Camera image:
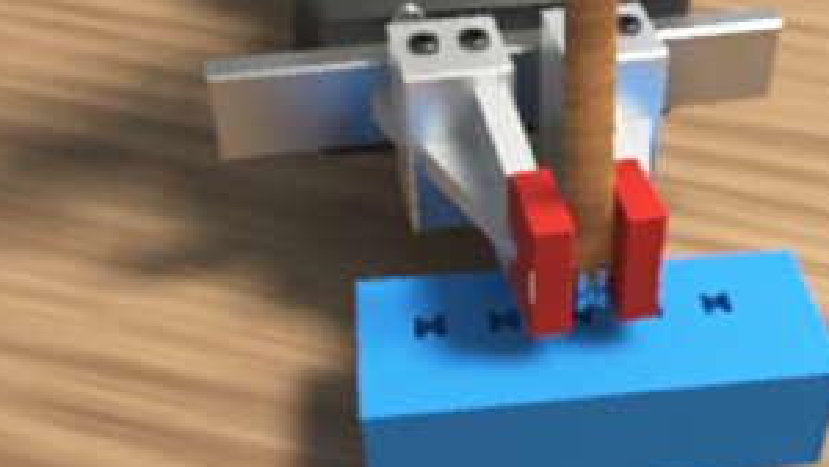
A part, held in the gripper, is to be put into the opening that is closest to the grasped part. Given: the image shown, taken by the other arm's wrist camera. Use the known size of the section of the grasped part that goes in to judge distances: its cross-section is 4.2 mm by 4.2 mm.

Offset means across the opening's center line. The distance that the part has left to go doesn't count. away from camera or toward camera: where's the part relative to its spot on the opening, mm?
toward camera, 4 mm

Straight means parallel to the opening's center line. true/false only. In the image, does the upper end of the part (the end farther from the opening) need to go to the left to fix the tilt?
false

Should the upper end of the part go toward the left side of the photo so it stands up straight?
No

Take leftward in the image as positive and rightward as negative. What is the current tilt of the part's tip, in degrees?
-2°

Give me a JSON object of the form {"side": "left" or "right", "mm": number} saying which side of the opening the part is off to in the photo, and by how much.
{"side": "right", "mm": 2}

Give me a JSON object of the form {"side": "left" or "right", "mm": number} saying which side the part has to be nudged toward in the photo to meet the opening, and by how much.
{"side": "left", "mm": 2}
